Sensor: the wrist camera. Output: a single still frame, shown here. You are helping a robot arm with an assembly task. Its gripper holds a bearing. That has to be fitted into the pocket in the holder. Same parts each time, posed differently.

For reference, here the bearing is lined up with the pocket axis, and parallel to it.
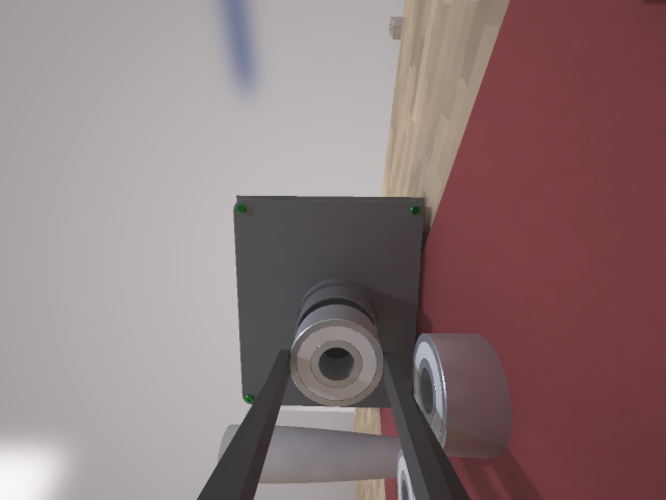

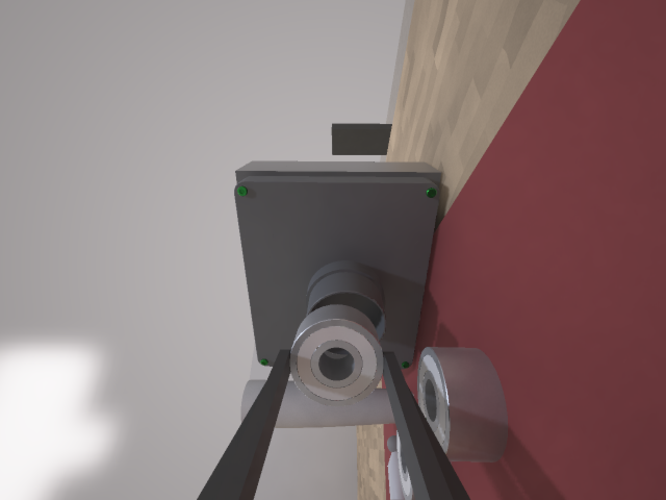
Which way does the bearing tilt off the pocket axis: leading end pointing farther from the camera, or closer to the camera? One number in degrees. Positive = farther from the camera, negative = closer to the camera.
16
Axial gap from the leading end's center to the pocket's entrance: 18 mm

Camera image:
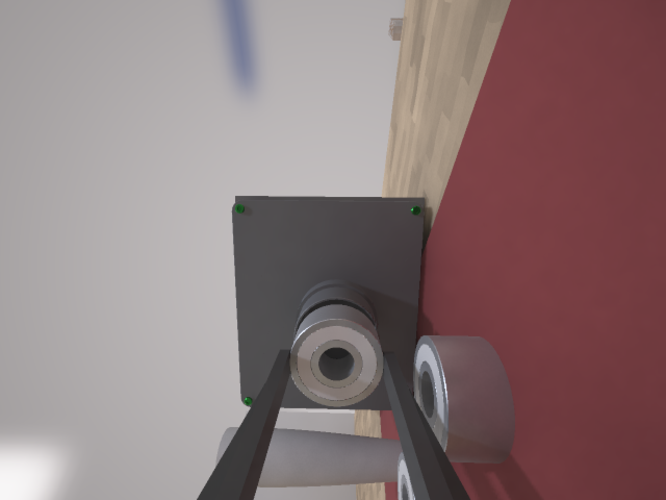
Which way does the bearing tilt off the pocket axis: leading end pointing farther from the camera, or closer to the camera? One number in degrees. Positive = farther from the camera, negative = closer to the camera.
0
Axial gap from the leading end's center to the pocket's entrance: 7 mm

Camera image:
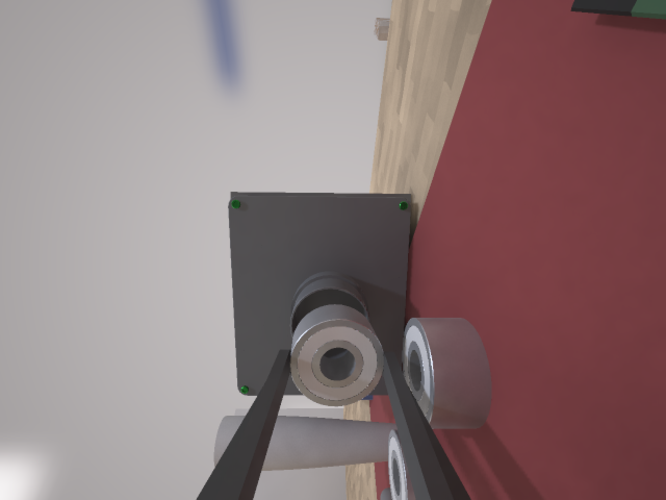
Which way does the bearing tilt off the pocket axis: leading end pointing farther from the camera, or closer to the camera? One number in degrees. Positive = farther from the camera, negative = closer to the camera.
0
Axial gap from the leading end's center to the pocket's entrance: 19 mm

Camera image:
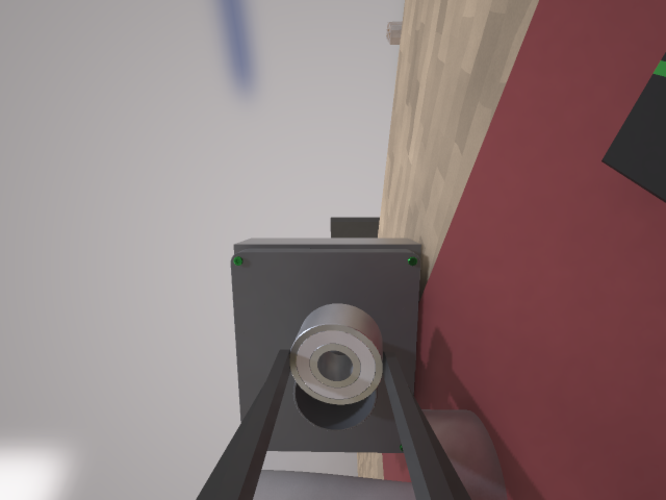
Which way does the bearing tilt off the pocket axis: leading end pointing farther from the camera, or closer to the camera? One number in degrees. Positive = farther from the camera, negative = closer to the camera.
-7
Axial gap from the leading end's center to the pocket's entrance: 4 mm

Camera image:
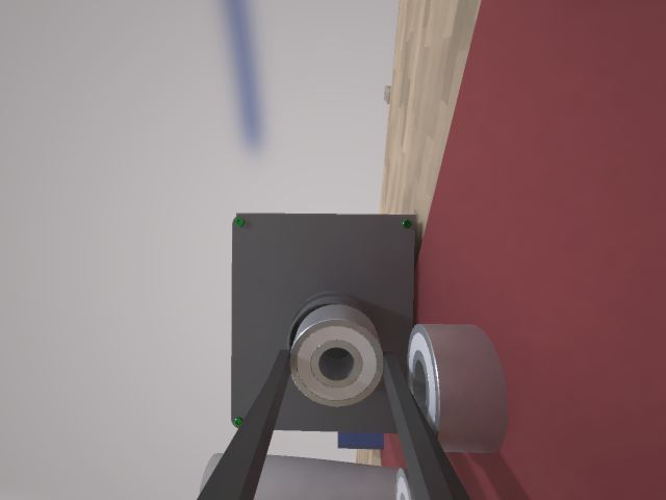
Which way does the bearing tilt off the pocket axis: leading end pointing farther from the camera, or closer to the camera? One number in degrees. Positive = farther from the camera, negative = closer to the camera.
-9
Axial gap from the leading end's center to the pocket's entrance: 5 mm

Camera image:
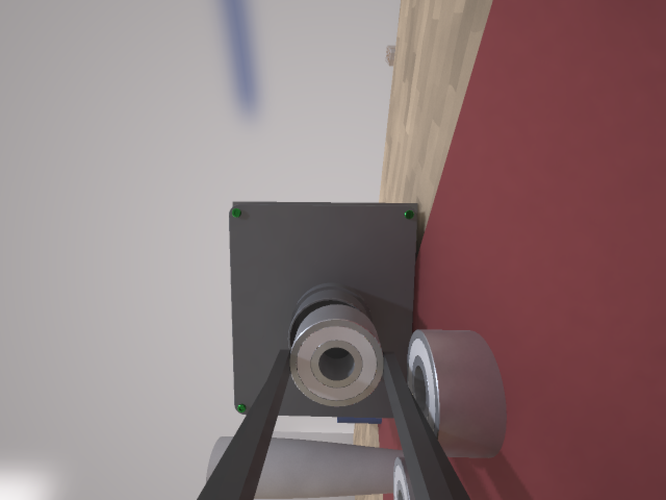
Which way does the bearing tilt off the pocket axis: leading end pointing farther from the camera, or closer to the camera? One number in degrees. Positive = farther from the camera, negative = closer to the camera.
-4
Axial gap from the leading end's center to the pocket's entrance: 7 mm

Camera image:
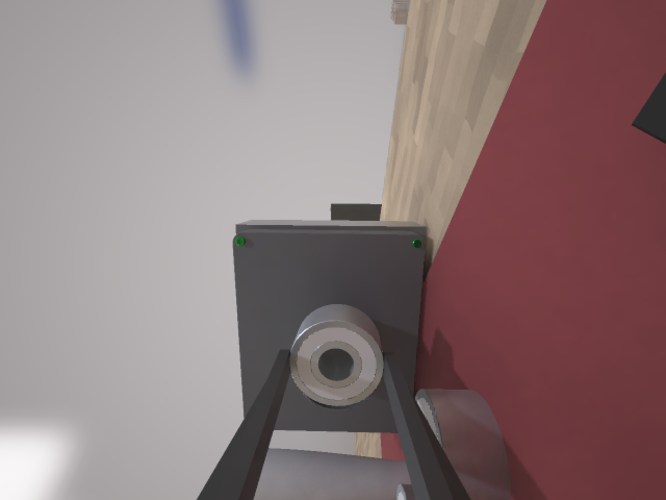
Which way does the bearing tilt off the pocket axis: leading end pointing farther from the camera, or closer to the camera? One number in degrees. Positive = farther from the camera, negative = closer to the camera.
0
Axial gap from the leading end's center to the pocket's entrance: 5 mm
